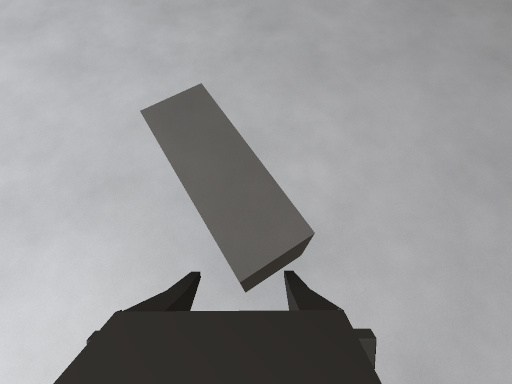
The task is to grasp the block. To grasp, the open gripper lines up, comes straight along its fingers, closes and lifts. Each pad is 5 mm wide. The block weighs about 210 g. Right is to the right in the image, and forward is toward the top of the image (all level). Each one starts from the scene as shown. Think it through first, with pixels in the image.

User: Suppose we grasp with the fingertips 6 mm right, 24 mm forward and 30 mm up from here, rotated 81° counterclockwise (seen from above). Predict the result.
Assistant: Open fingertips: [243, 262] and [259, 174]
Their height above the table: 44 mm
Way in: a finger hits the block at [251, 271].
Answer: A finger hits the block on the way in.

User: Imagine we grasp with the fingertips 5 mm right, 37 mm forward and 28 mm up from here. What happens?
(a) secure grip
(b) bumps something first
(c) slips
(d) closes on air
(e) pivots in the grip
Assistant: Open fingertips: [205, 193] and [294, 192]
Their height above the table: 42 mm
Way in: a finger hits the block at [195, 199].
Answer: b
